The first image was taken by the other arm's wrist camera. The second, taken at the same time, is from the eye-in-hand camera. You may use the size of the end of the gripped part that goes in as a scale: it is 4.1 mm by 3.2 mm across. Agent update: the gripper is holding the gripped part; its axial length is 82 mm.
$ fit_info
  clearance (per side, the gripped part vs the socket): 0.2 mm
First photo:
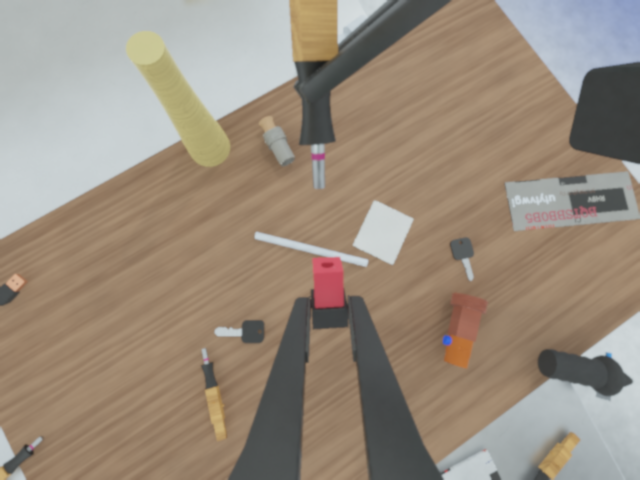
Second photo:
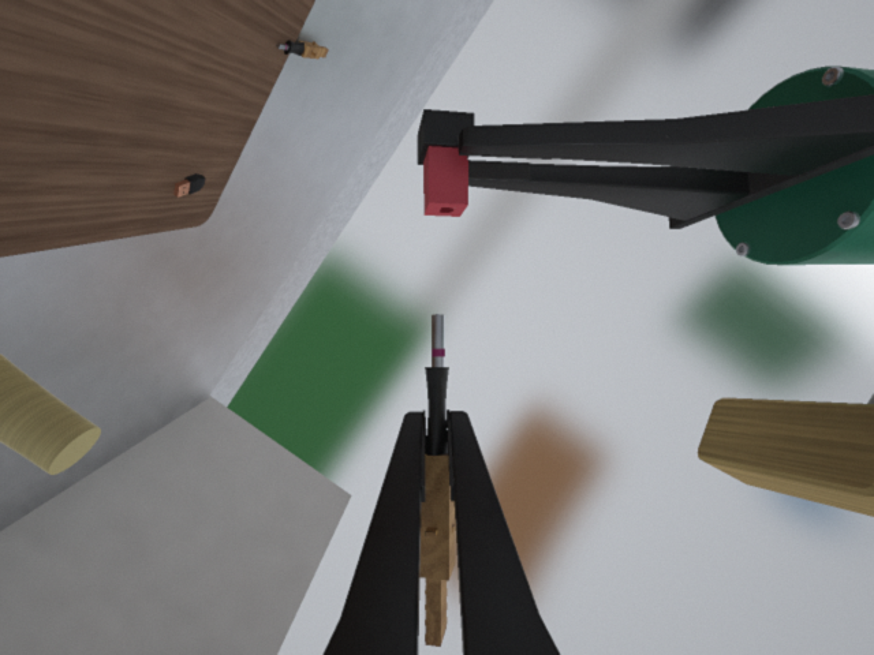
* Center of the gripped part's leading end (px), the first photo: (319, 187)
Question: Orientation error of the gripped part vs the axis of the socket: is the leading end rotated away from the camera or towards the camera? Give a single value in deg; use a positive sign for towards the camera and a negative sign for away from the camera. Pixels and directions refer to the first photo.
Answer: 0.8
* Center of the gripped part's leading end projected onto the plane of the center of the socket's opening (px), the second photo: (436, 211)
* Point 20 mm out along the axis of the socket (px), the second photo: (446, 284)
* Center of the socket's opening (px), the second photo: (445, 210)
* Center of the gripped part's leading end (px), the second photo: (437, 314)
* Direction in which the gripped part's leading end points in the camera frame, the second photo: [0.00, -1.00, 0.08]
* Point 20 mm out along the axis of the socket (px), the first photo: (325, 212)
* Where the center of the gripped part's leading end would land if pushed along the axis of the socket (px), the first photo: (322, 261)
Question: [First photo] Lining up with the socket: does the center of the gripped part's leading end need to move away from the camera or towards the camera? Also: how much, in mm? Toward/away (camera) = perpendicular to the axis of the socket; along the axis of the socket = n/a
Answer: Towards, 2.1 mm
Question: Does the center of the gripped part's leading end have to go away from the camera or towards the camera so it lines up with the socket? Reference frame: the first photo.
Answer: Towards
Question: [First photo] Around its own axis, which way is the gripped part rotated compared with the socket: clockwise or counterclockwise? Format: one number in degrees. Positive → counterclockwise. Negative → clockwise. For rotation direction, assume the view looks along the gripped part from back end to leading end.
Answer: 20.4
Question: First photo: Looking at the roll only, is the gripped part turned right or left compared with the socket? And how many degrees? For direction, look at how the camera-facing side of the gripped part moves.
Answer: Right, 20.4°
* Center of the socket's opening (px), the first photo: (327, 264)
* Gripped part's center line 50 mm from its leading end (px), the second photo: (436, 507)
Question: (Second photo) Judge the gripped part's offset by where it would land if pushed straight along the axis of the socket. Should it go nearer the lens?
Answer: Yes
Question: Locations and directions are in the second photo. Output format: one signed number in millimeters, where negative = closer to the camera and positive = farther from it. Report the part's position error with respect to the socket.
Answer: 1.3
